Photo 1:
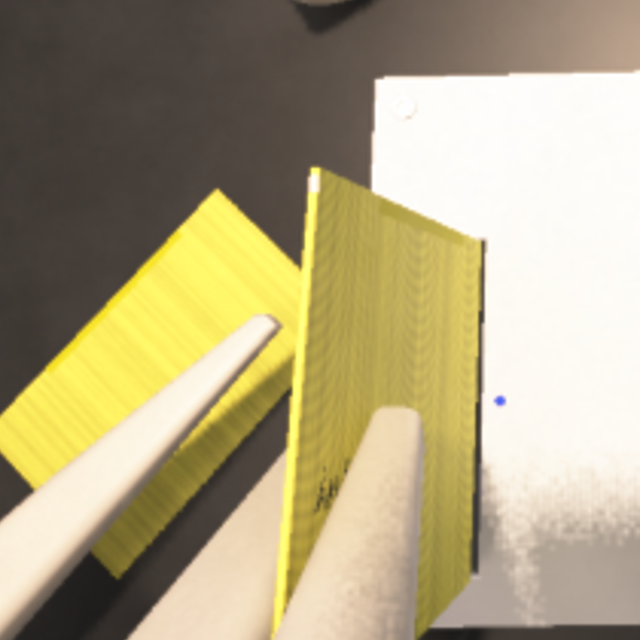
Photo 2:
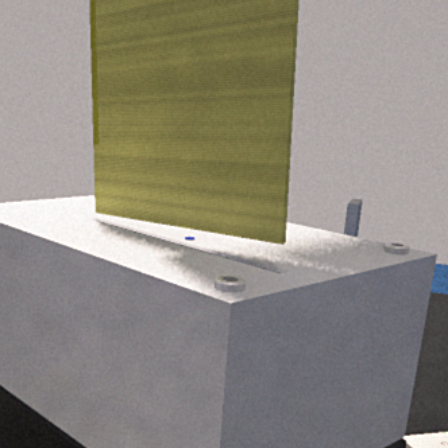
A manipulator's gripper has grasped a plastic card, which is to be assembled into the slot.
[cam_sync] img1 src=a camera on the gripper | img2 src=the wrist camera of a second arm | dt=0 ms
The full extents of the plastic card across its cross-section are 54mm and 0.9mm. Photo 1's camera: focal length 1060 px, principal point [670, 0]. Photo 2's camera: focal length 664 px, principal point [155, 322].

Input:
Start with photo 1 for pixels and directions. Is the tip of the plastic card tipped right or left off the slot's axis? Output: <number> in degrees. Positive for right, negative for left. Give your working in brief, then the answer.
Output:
Tip at [473, 404]
50 mm back along its center line: [394, 427]
If it were straight, that would be at [393, 452]
The difference has a component of 0.1 px left
At about 7.99 px/mm, that's 0.1 / 7.99 = 0.0 mm
Its rear end leans asin(0.0 / 50) = 0° that way
Answer: 0
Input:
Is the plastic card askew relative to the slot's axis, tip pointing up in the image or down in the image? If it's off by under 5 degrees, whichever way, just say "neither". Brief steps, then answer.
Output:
Tip at [473, 404]
50 mm back along its center line: [394, 427]
If it were straight, that would be at [393, 452]
The difference has a component of 25.1 px up in the image
At about 8.63 px/mm, that's 25.1 / 8.63 = 2.9 mm
Its rear end leans asin(2.9 / 50) = 3° that way, so its tip points down in the image
Answer: neither
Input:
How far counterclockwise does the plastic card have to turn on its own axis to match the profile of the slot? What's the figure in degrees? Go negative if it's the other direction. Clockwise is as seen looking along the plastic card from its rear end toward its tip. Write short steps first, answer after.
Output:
Across its tip, its midline runs from [467, 572] to [478, 249]
Matched to the slot, that would run from [467, 572] to [478, 249]
So it's rolled about 0°
Answer: 0
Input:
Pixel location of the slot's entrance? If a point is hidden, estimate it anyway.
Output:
[477, 401]
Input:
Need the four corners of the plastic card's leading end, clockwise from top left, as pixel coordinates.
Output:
[476, 249], [481, 249], [470, 572], [465, 572]
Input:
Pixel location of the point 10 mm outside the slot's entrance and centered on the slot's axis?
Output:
[465, 408]
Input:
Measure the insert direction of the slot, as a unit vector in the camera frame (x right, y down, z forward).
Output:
[0.02, 0.25, 0.97]
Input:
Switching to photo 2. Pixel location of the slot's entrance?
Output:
[174, 241]
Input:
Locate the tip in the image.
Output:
[176, 226]
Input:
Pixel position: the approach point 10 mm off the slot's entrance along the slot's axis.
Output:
[177, 190]
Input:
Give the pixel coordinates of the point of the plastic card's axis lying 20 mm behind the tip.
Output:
[176, 119]
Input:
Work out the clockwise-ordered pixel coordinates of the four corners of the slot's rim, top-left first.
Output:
[95, 220], [100, 219], [281, 270], [275, 271]
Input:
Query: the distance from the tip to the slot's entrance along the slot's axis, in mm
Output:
3.0
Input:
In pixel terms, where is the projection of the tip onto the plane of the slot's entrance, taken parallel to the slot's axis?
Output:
[175, 241]
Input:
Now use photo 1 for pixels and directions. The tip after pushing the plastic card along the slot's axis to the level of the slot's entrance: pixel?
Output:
[477, 401]
